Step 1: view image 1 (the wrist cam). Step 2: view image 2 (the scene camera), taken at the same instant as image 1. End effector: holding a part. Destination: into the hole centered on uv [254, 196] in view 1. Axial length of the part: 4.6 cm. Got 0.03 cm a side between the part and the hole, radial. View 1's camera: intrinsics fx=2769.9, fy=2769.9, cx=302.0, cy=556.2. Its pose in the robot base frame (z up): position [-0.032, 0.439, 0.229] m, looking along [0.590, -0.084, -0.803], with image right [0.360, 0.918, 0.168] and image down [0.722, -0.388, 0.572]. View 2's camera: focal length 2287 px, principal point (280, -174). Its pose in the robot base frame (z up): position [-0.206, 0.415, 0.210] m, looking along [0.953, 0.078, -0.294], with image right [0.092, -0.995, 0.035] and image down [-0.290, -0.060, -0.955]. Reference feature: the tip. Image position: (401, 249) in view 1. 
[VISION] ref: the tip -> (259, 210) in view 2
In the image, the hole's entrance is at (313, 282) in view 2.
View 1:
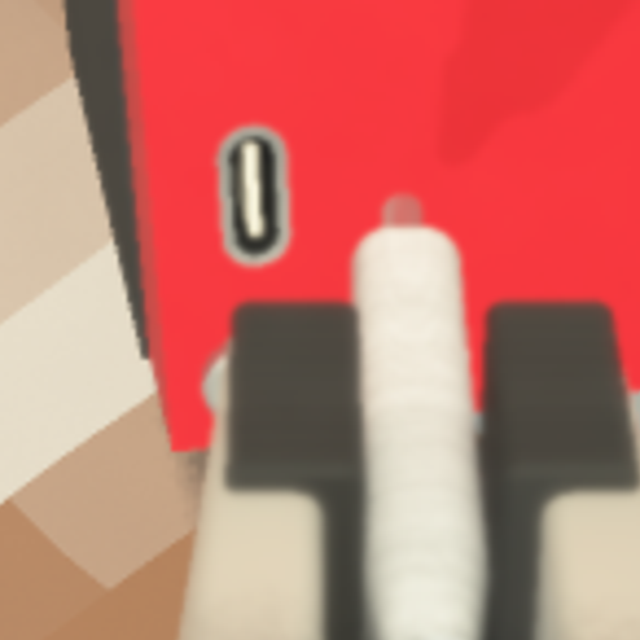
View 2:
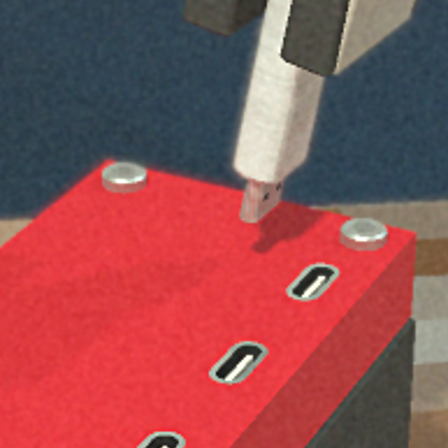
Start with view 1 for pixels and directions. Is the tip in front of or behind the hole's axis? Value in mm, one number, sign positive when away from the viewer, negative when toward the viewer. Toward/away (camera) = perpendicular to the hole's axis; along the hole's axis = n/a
3.0
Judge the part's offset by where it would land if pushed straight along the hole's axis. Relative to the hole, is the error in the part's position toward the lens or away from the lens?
Away from the lens
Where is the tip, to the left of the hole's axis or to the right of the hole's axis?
right
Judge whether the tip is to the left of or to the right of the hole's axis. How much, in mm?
right, 7.8 mm
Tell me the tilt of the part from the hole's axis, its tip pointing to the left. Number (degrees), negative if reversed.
-9.5
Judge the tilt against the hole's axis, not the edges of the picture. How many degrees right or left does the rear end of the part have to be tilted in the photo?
9.5° right.
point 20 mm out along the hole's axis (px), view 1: (305, 352)
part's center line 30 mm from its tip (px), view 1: (417, 522)
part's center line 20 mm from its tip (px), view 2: (288, 74)
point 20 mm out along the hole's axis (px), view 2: (319, 139)
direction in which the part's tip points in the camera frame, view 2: [-0.19, 0.92, 0.35]
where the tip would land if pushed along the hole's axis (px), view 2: (257, 264)
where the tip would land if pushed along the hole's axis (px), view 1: (378, 193)
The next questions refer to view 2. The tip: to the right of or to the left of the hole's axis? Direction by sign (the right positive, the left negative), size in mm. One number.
-7.3
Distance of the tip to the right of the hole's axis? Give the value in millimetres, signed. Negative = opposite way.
-7.3
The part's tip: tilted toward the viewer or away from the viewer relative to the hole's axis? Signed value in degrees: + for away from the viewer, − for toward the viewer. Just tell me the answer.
3.4
